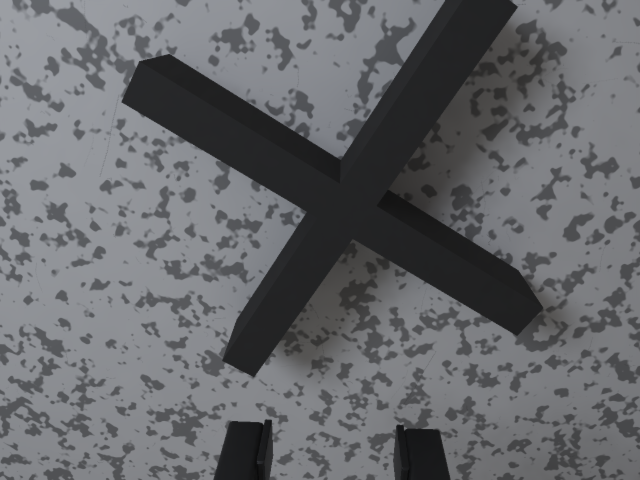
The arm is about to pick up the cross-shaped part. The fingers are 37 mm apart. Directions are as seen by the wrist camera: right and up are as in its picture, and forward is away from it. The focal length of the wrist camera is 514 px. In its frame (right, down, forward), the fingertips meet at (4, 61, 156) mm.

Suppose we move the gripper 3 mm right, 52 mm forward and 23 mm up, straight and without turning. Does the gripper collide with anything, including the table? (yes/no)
yes

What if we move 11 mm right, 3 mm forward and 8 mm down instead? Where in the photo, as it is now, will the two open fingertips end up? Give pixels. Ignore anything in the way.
(308, 459) and (428, 464)

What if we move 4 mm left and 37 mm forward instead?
(271, 399) and (369, 403)

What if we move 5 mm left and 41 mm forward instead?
(269, 396) and (365, 400)
